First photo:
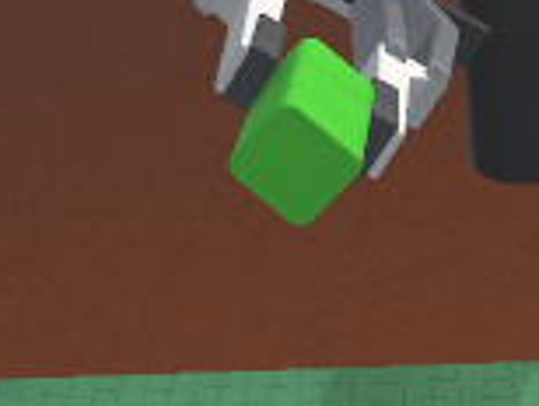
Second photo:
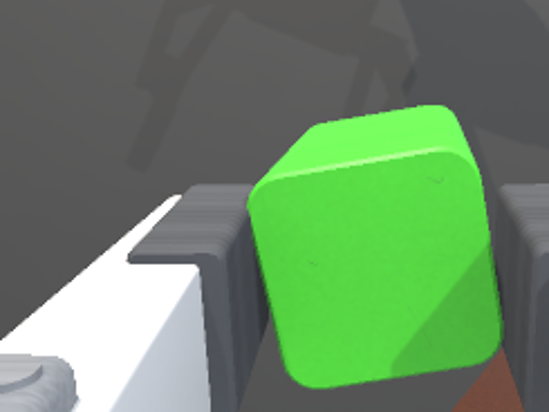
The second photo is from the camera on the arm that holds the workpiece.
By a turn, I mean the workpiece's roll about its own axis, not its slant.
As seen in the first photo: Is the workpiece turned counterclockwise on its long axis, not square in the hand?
No
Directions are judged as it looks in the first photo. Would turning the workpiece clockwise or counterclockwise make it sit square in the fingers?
Counterclockwise
